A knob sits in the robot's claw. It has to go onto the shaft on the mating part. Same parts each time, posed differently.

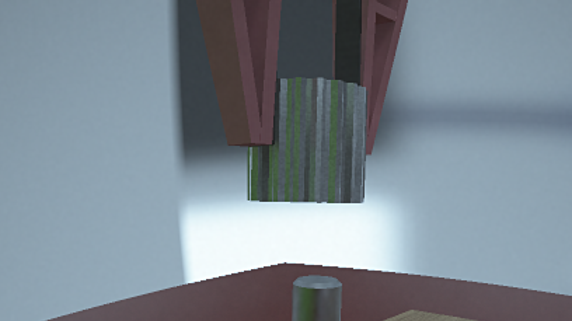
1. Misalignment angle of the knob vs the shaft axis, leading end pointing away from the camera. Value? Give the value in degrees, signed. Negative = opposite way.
0
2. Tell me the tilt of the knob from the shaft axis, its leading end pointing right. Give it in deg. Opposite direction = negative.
0
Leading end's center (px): [305, 200]

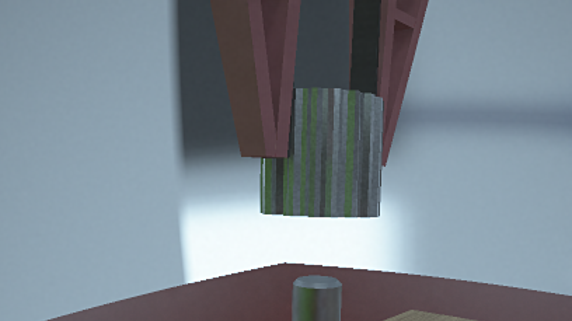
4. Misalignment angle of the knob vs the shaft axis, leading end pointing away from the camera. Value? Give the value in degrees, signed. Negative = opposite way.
0
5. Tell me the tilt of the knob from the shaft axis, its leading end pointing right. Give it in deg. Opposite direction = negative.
0
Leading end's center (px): [319, 213]

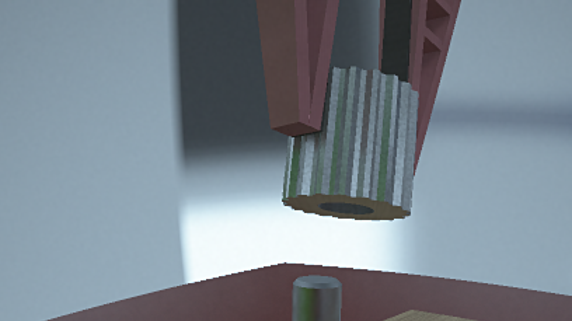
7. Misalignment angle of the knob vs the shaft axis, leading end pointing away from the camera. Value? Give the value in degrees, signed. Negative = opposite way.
-13
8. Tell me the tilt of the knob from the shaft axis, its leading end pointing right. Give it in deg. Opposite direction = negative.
-3
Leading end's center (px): [346, 208]

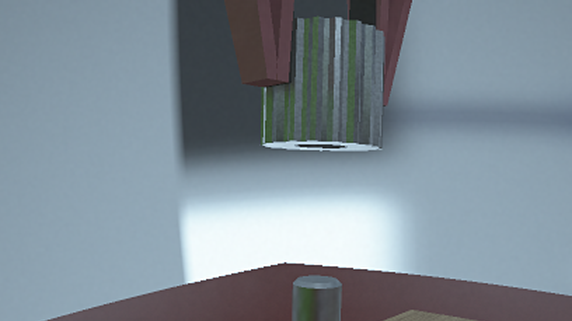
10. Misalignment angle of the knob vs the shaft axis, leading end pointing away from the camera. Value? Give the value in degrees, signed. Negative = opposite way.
0
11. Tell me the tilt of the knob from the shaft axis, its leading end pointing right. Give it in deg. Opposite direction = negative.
0
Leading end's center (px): [321, 146]

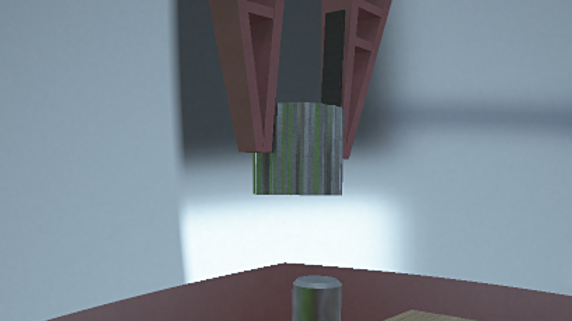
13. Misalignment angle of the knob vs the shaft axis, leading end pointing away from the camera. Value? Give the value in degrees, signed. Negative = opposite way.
0
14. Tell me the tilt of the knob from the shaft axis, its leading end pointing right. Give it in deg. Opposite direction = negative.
0
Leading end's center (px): [297, 194]

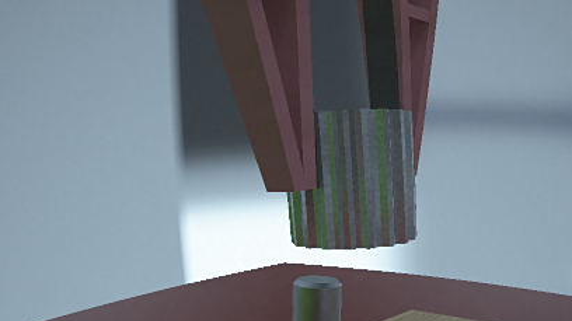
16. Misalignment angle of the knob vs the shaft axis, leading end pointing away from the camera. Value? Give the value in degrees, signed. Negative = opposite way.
4
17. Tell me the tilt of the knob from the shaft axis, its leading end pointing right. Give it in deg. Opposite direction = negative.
6
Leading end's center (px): [353, 237]

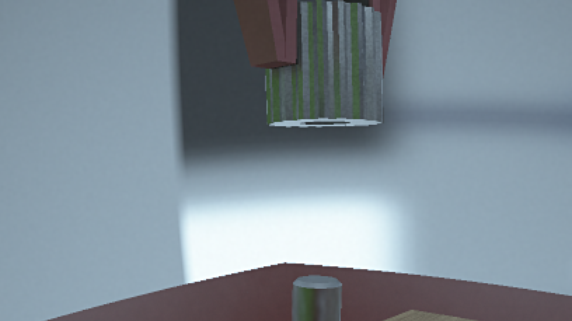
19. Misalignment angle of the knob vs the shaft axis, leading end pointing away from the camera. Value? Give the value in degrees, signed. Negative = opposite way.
3
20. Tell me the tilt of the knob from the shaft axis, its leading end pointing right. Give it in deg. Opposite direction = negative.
3
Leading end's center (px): [325, 122]

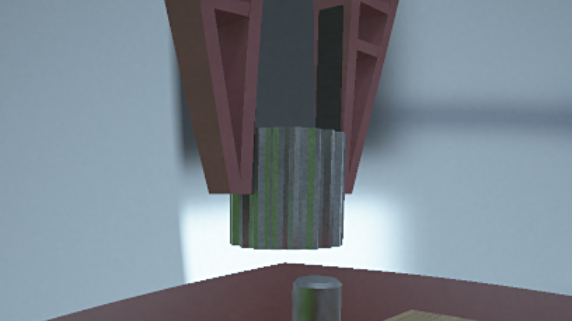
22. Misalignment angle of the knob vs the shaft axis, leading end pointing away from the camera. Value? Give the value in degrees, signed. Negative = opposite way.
0
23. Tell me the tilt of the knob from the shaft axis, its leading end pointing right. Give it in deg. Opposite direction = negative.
0
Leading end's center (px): [286, 243]
